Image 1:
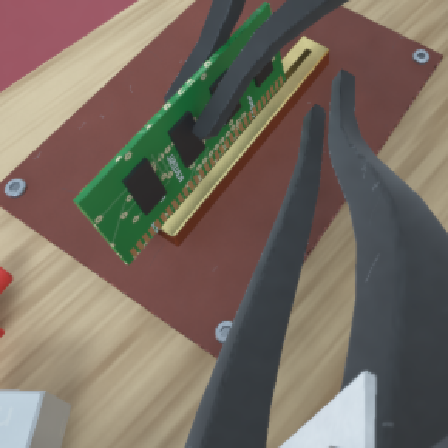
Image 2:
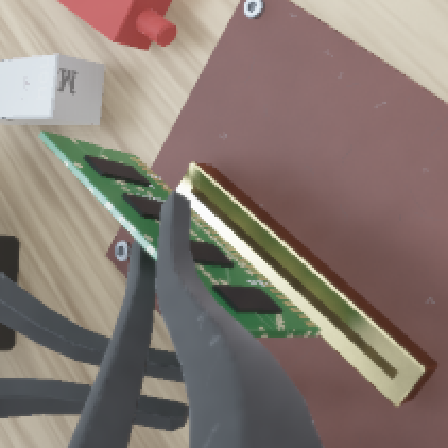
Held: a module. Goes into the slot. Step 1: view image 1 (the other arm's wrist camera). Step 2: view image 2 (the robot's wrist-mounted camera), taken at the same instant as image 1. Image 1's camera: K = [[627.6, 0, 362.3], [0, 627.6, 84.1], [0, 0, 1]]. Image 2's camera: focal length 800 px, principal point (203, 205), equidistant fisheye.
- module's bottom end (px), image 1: (213, 162)
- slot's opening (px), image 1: (245, 124)
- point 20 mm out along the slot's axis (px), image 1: (237, 81)
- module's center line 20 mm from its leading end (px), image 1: (193, 117)
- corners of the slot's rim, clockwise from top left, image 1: (305, 49), (311, 52), (173, 214), (166, 209)
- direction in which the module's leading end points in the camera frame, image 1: [0.04, 0.62, 0.78]
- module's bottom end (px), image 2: (219, 237)
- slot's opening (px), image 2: (285, 274)
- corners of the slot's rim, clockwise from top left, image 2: (195, 186), (396, 369), (390, 377), (191, 194)
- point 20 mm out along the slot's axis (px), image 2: (225, 278)
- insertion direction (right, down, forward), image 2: [0.64, 0.04, 0.77]
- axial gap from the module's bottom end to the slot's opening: 4 mm
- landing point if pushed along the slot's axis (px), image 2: (231, 238)
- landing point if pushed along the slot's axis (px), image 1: (215, 170)

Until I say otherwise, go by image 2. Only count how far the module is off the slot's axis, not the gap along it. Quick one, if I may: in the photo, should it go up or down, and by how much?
Down, 8 mm

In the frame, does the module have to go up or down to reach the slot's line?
It has to go down in the frame.

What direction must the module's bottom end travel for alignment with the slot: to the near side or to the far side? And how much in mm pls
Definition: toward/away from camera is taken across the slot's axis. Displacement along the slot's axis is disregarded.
near side, 14 mm

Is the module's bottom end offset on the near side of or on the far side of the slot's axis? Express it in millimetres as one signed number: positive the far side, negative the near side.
14

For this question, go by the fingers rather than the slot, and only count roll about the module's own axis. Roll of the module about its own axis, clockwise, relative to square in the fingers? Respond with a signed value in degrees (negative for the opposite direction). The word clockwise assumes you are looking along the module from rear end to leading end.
-10

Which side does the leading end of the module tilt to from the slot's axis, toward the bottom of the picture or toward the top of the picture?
down

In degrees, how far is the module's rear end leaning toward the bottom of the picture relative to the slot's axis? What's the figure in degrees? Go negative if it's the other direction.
-5

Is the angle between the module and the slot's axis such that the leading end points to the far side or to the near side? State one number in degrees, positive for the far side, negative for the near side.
3

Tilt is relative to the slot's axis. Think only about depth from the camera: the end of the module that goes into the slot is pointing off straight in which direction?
Away from the camera

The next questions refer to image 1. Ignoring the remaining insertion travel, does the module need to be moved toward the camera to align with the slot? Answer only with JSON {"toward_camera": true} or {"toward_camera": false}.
{"toward_camera": false}

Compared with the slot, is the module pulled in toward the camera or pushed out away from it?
Pulled in
